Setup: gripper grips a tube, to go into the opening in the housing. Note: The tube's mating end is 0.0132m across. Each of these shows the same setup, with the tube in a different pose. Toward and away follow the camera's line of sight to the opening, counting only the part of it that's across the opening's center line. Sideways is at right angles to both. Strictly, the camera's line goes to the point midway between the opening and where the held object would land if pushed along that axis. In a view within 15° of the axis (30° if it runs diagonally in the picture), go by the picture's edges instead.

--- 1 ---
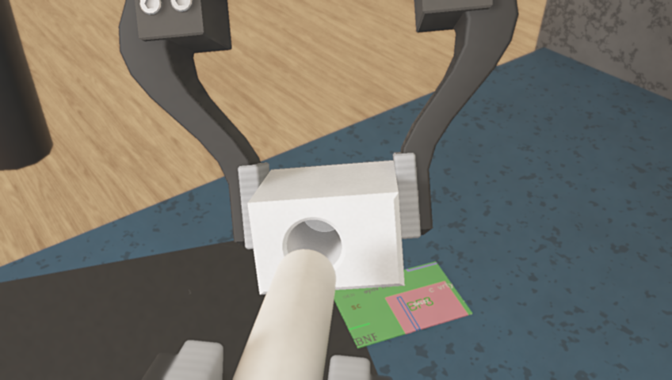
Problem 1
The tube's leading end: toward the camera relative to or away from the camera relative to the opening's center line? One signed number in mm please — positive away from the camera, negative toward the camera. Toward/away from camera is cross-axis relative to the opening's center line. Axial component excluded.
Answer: 0

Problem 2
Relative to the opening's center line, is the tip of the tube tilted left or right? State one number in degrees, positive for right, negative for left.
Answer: 0

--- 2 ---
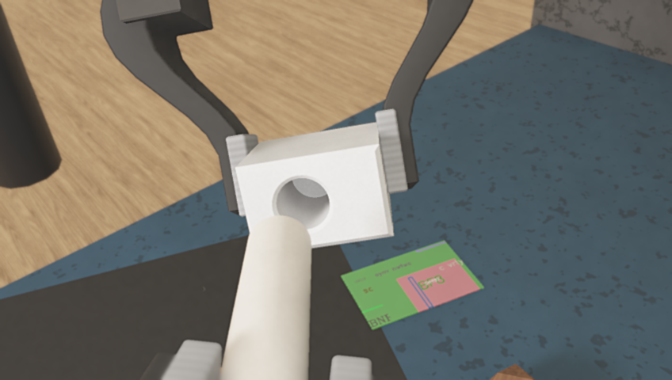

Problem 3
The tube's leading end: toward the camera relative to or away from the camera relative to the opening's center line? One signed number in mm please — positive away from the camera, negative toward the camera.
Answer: +1

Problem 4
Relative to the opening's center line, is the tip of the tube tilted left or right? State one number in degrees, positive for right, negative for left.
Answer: -9

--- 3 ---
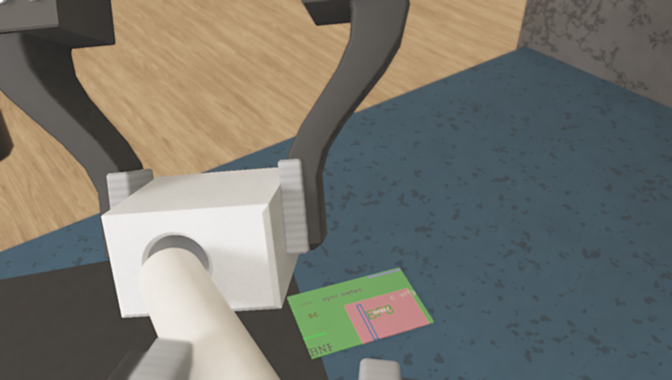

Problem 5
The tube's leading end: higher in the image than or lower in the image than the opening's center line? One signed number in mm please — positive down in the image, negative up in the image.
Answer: 0

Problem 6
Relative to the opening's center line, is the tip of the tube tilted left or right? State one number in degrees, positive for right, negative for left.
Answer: -30

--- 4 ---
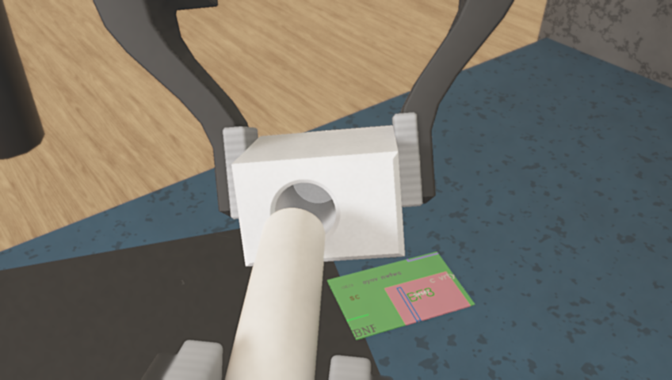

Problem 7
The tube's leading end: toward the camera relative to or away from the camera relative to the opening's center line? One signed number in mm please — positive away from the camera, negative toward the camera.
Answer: +2

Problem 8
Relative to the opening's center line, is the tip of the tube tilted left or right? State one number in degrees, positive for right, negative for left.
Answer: -6

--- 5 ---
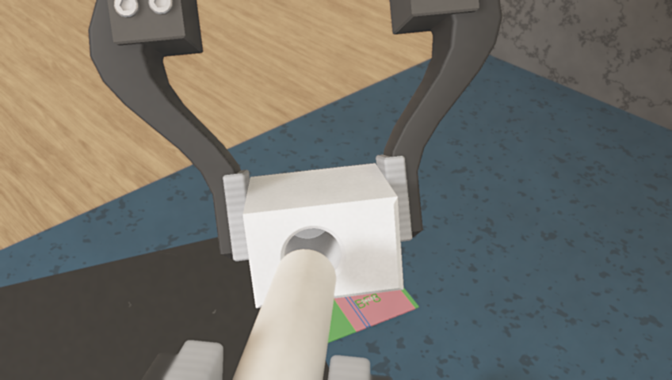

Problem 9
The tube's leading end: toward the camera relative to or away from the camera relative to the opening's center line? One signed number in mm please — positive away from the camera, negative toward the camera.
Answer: -1

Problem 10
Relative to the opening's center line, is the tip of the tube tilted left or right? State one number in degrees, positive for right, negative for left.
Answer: +8

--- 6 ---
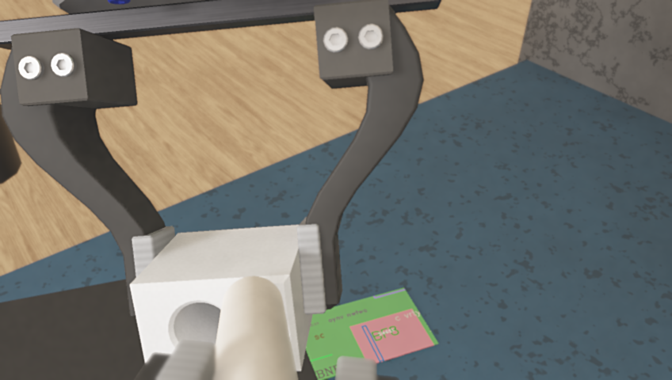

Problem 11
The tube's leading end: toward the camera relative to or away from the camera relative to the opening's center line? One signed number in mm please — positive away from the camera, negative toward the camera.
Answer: -13

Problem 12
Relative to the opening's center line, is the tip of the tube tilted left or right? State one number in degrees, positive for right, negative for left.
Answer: -6

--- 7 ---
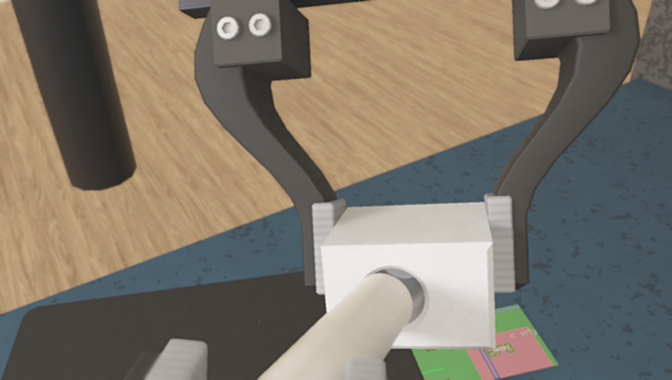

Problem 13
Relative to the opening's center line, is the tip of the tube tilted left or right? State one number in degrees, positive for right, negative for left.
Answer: +10

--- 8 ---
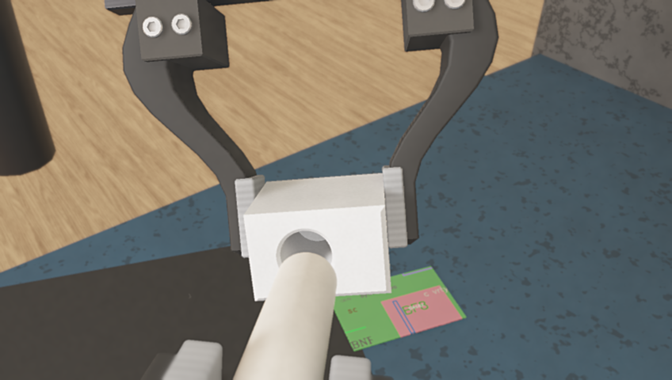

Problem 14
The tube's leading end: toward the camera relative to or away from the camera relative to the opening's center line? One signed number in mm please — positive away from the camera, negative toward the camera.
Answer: -5

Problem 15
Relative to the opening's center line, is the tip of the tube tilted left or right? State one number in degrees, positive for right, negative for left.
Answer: 0
